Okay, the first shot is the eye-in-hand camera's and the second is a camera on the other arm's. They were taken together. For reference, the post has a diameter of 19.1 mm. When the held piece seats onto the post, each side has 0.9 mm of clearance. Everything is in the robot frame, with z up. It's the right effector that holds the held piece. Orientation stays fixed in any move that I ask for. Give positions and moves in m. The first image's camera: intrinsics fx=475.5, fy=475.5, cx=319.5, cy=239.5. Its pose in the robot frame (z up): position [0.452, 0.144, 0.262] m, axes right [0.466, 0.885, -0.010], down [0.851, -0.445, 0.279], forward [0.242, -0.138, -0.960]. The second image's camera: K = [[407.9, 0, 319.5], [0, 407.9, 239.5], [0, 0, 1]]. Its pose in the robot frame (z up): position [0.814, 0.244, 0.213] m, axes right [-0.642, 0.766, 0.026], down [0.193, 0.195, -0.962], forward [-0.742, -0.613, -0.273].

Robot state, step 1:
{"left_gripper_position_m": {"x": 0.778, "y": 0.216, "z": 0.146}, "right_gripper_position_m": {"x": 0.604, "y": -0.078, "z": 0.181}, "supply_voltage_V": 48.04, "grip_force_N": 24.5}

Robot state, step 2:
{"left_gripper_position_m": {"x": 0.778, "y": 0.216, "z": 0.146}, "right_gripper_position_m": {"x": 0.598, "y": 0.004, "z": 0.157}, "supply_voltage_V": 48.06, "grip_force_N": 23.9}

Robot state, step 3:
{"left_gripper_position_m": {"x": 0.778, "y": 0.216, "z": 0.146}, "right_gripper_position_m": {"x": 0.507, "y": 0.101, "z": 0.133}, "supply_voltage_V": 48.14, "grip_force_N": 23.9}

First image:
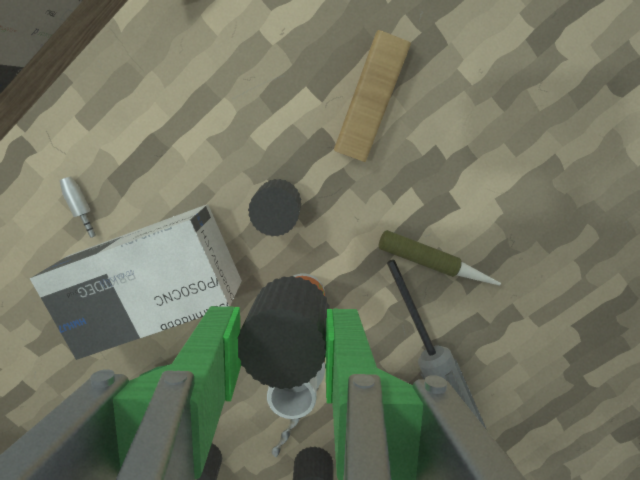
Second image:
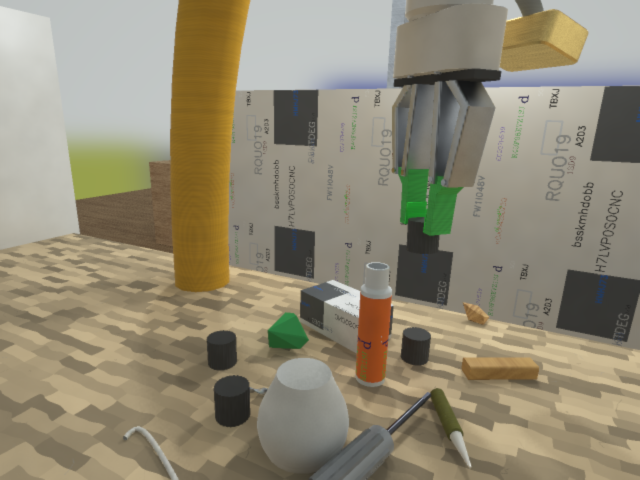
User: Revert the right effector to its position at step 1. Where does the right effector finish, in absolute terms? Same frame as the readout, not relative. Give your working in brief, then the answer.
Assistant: Now at {"x": 0.507, "y": 0.101, "z": 0.133}
Move by {"x": 0.097, "y": -0.179, "z": 0.048}
x: 0.507 + 0.097 = 0.604
y: 0.101 - 0.179 = -0.078
z: 0.133 + 0.048 = 0.181
Answer: {"x": 0.604, "y": -0.078, "z": 0.181}

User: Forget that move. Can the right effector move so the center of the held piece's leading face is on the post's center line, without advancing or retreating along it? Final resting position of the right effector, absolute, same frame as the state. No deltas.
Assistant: {"x": 0.543, "y": 0.081, "z": 0.133}

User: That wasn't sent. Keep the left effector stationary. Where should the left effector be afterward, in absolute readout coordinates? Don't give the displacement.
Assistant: {"x": 0.778, "y": 0.216, "z": 0.146}
